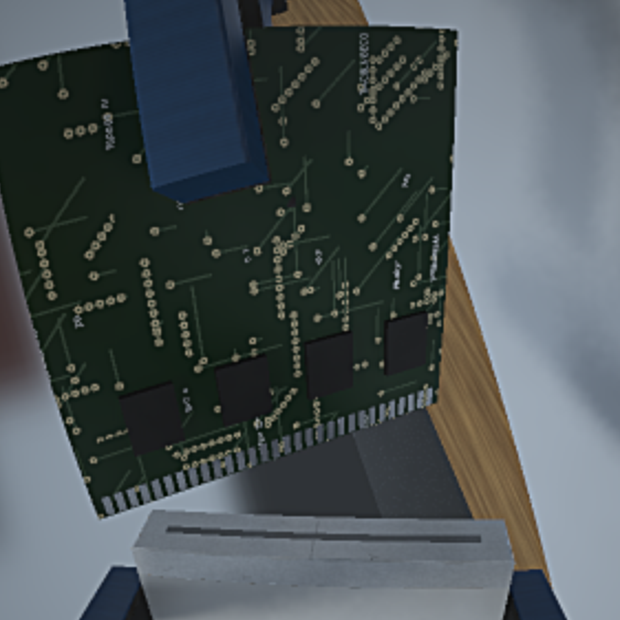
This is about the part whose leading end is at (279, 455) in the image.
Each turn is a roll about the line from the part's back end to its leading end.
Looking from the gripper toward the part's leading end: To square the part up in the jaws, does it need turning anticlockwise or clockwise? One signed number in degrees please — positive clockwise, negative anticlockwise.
34
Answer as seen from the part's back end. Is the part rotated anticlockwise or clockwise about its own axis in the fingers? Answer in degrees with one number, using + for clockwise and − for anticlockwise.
-34
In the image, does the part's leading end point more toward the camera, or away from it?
Away
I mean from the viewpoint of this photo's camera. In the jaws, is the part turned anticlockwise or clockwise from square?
Anticlockwise
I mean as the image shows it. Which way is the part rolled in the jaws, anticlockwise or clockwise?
Anticlockwise
